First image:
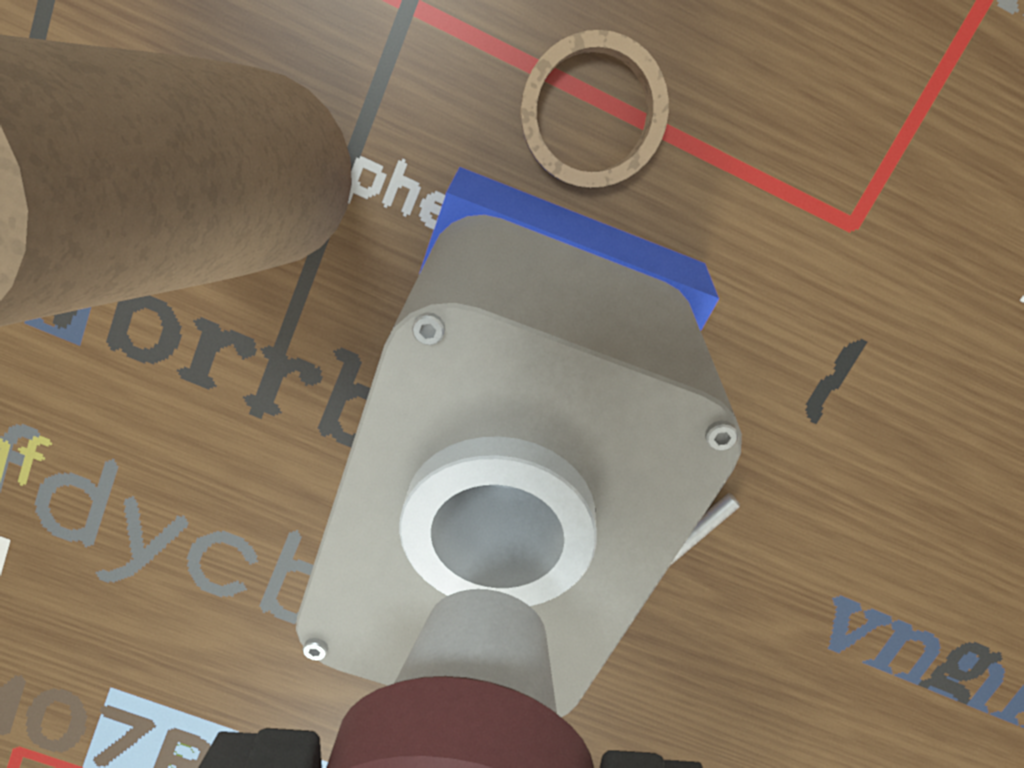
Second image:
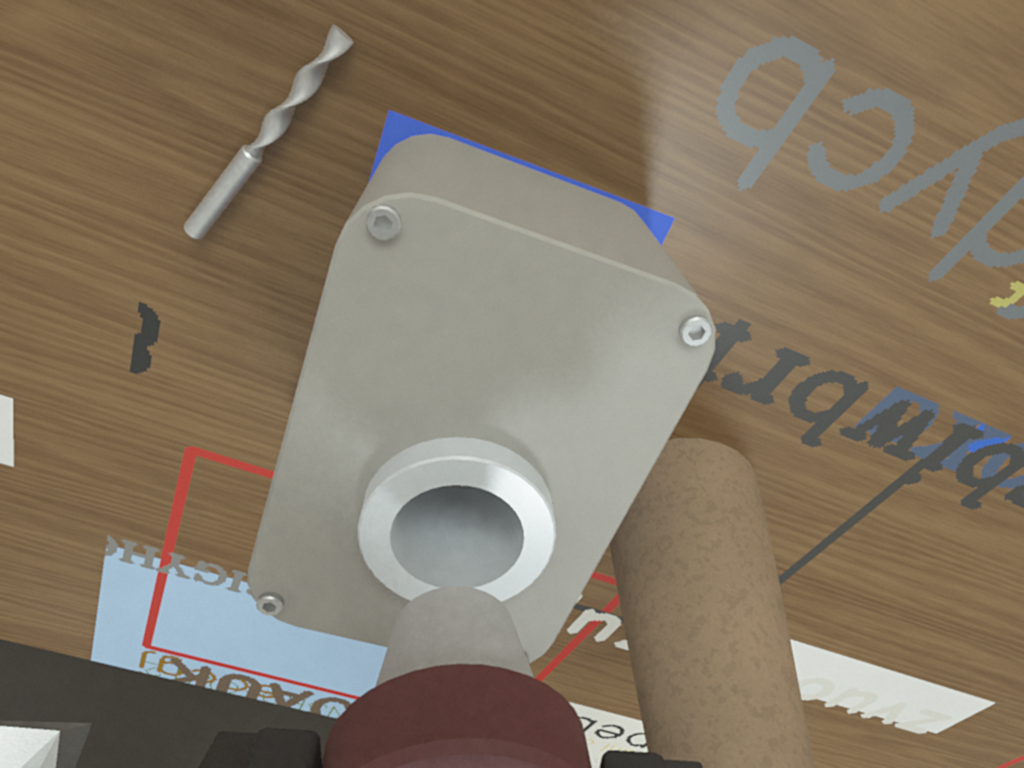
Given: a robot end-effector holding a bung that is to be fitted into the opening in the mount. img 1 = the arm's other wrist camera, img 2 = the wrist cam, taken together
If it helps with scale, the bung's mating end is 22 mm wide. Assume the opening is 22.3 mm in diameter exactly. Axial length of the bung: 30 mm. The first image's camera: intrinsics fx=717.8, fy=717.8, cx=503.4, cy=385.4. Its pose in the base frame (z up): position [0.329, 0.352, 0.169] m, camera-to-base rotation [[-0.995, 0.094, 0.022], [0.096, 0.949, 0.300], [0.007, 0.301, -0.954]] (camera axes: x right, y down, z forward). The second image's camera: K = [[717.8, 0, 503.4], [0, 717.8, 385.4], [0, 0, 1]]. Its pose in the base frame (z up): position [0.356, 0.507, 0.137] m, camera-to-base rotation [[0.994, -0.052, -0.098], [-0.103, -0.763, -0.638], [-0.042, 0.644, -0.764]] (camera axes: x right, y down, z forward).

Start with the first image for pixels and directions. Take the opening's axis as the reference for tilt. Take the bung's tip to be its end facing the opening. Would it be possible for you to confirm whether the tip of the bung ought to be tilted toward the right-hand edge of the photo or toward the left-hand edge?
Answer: It ought to be tilted toward the left-hand edge.

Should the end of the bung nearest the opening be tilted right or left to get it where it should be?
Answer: left

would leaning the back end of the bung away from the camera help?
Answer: no
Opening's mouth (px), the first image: (497, 538)
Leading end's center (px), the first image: (486, 631)
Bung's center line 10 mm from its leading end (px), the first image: (476, 693)
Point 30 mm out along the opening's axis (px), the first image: (479, 694)
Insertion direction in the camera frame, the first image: [0.07, -0.48, 0.87]
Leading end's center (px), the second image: (453, 631)
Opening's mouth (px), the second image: (457, 539)
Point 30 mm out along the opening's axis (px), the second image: (451, 693)
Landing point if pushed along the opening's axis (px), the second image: (457, 539)
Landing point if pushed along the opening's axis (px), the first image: (497, 538)
